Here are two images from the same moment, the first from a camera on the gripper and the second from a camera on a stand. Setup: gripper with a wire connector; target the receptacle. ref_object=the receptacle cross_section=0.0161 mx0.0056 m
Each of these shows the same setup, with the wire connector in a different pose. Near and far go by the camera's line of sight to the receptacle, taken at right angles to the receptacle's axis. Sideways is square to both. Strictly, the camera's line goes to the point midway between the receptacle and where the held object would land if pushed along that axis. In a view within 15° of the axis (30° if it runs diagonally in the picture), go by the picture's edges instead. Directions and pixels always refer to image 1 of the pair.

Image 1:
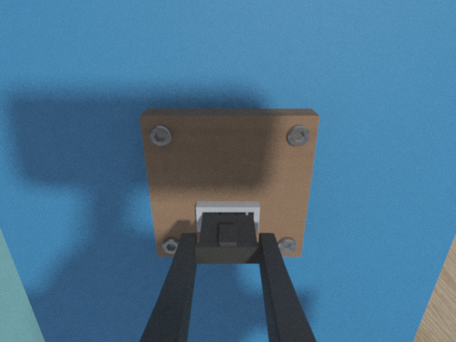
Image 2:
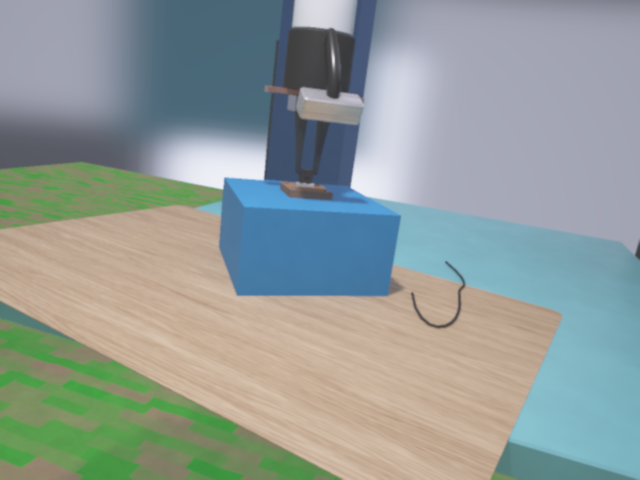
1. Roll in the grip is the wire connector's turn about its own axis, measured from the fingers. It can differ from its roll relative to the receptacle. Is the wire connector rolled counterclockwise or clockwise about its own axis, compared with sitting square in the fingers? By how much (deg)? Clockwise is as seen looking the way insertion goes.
0°

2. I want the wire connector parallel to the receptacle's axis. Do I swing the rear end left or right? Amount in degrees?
0°

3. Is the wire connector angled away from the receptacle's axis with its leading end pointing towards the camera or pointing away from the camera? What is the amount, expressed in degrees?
0°

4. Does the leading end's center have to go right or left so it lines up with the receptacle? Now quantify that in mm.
0 mm

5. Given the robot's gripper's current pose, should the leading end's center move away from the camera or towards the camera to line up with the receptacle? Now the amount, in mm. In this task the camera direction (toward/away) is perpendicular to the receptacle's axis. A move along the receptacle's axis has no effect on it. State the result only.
0 mm

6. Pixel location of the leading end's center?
[228, 221]

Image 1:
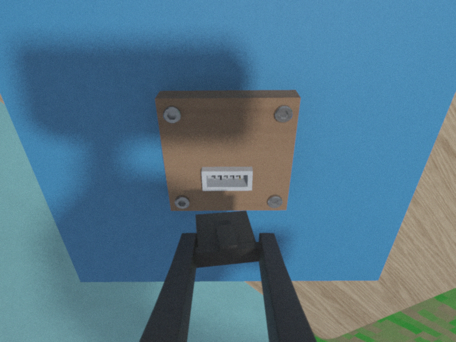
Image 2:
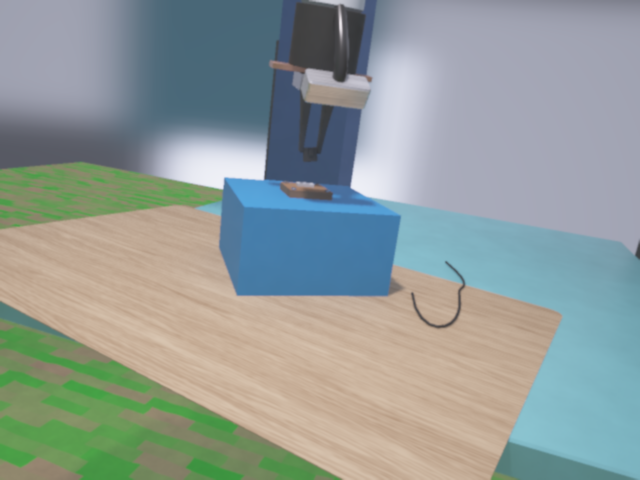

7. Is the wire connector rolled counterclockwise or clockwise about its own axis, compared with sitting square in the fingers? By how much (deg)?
clockwise, 1°

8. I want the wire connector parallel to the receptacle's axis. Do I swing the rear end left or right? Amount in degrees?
left, 8°

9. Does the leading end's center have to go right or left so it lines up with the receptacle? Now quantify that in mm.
right, 2 mm

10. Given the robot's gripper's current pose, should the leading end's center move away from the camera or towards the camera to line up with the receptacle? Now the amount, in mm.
away, 4 mm

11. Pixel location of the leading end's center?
[220, 218]

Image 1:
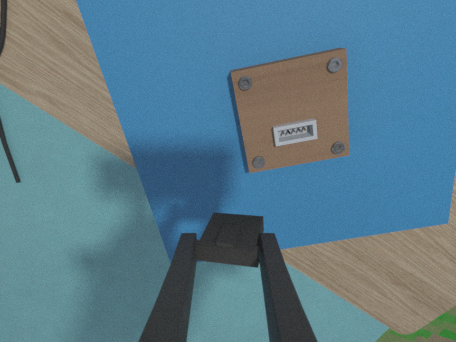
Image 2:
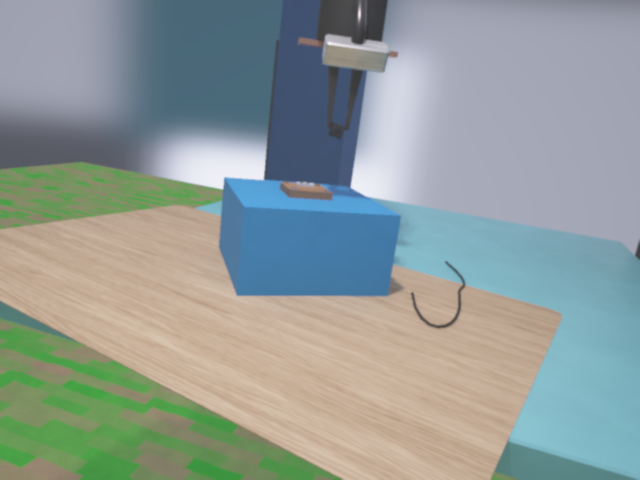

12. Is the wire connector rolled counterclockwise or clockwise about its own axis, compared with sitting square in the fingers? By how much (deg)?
counterclockwise, 5°

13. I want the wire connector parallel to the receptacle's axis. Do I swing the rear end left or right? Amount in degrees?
right, 15°

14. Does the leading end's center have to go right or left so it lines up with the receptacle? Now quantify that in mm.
right, 30 mm

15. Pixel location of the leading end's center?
[238, 220]
